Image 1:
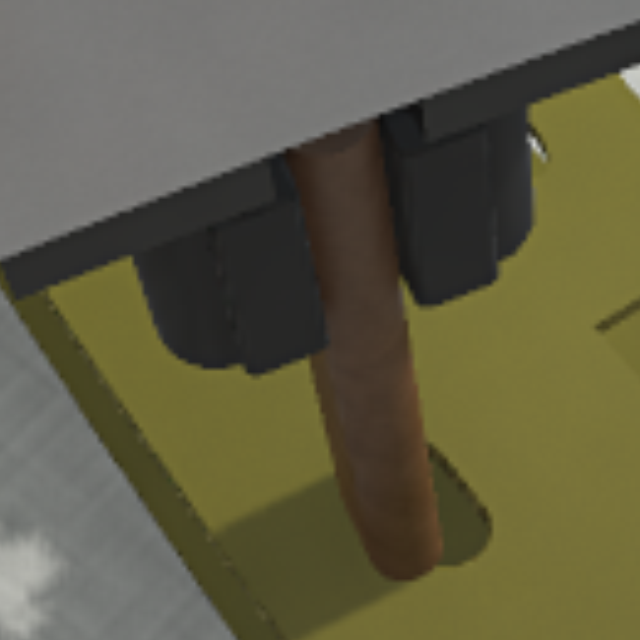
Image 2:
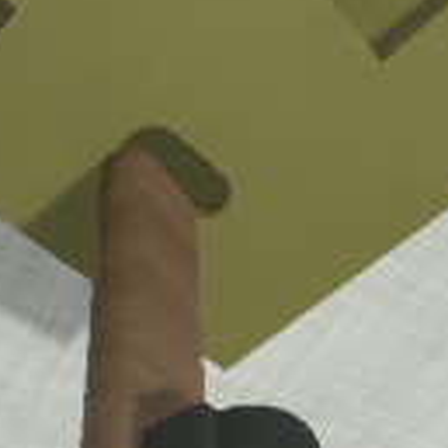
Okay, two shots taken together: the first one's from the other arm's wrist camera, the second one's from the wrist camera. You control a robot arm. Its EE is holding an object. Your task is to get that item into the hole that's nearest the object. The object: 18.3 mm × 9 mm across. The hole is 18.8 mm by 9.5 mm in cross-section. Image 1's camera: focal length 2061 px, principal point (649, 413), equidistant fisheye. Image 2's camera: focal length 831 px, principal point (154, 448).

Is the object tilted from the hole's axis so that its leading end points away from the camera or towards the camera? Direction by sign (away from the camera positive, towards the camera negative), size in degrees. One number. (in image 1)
0
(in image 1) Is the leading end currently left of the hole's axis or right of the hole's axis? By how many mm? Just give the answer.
left, 4.8 mm
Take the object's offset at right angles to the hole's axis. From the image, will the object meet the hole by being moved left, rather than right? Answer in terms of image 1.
No
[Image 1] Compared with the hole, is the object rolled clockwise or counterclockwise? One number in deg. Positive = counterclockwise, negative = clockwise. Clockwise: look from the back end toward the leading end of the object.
-11
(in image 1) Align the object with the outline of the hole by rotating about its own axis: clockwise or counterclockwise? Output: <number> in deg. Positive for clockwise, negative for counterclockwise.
-11
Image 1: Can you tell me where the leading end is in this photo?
(390, 517)
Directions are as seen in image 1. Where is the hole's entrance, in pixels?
(427, 502)
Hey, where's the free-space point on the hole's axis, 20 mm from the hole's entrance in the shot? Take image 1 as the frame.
(413, 417)
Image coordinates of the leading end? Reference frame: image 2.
(149, 195)
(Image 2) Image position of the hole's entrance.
(175, 177)
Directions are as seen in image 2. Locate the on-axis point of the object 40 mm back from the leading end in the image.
(147, 384)
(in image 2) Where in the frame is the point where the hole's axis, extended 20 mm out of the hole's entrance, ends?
(177, 261)
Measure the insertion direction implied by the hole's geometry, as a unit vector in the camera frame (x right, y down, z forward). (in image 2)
[0.00, -0.77, 0.63]
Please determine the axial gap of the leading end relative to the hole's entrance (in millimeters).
0.1 mm
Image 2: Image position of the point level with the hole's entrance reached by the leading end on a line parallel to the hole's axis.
(149, 195)
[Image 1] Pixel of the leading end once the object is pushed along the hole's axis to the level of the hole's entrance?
(390, 517)
